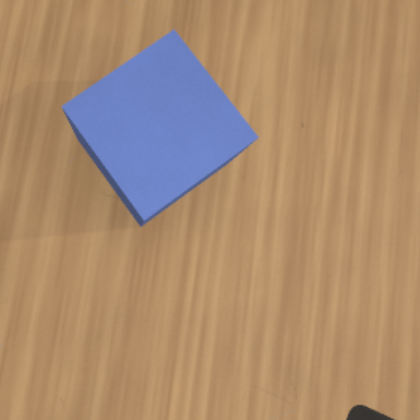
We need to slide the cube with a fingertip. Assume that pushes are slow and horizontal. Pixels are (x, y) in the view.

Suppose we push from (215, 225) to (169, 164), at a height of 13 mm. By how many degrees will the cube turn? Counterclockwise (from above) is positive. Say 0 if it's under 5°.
0
